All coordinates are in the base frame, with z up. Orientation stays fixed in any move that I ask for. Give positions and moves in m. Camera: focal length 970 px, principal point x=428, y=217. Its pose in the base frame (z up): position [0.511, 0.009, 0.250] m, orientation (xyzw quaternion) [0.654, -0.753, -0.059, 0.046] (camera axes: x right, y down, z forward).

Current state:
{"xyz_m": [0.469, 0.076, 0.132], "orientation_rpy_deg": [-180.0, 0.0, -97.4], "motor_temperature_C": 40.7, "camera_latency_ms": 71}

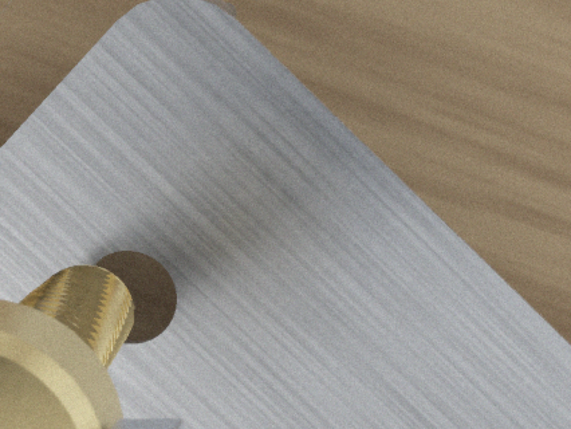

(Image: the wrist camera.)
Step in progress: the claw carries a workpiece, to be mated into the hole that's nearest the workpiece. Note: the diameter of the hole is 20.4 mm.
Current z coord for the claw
0.132
